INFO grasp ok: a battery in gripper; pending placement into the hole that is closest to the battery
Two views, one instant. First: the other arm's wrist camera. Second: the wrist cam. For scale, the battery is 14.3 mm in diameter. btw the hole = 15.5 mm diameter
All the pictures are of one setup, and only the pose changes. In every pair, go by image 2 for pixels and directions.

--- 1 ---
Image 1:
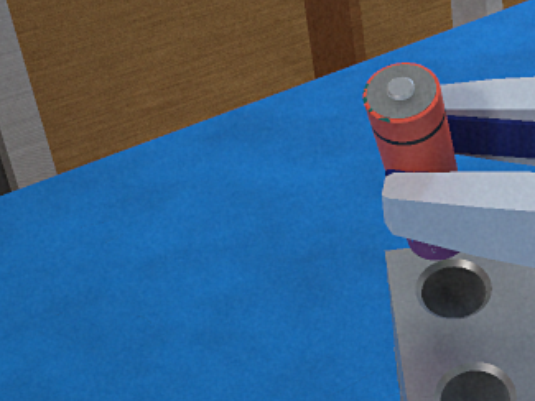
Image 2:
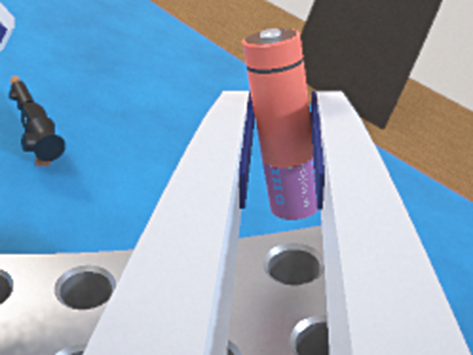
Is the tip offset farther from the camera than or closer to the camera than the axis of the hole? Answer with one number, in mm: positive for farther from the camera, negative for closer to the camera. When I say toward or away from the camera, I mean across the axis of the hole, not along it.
3.1
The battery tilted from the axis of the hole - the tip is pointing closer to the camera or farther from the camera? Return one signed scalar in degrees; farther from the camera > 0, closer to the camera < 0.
-5

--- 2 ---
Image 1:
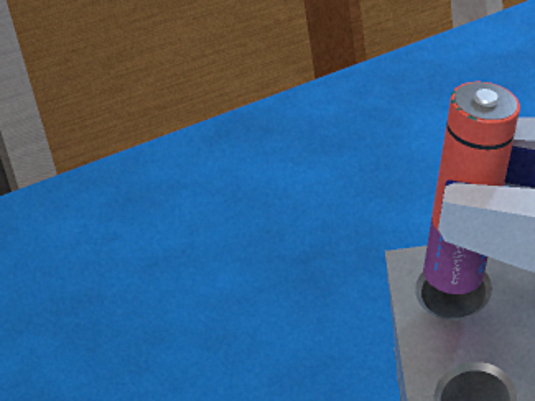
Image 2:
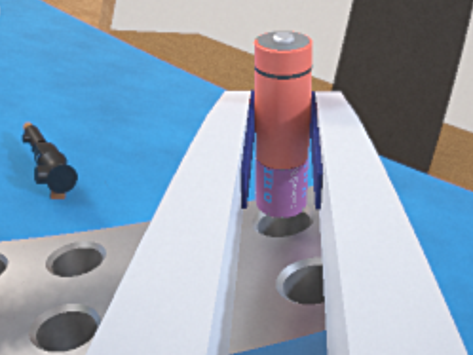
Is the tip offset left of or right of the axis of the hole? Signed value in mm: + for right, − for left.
0.2
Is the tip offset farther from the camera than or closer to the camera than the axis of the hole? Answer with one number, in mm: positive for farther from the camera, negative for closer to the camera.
0.0
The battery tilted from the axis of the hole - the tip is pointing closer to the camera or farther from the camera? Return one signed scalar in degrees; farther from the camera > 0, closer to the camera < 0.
8
